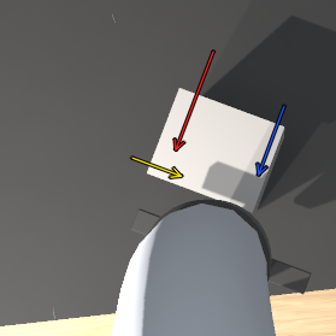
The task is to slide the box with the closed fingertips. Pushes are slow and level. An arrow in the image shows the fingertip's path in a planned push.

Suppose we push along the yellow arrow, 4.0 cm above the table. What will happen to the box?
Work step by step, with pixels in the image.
The push goes from [132, 157] to [181, 176].
In the image, it goes mostly right.
The center of mass is at [220, 153].
The push's line passes below the center of mass.
Pushing right, below the center of mass, turns it counterclockwise.
Answer: It slides, and turns counterclockwise by about 25° (seen from above).
